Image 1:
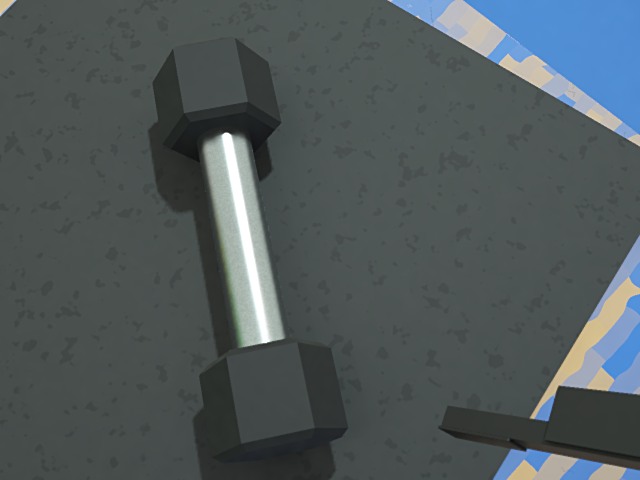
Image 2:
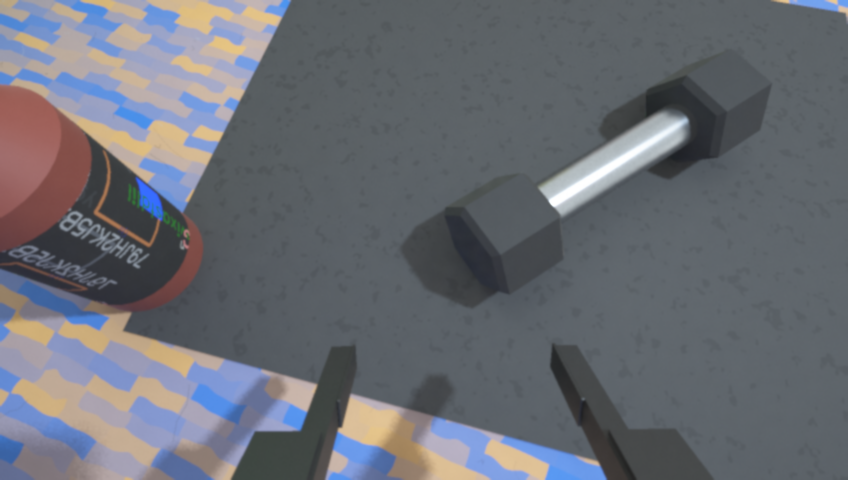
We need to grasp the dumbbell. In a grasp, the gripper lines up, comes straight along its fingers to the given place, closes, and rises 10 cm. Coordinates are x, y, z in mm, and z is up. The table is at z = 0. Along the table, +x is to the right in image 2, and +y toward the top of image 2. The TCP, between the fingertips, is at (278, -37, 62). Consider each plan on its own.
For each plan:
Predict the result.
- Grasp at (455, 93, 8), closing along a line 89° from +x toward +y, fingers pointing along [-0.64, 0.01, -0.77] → The fingers miss it, and close on air.
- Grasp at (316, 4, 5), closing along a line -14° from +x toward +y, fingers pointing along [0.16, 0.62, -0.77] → A finger catches its edge, and pushes it aside.
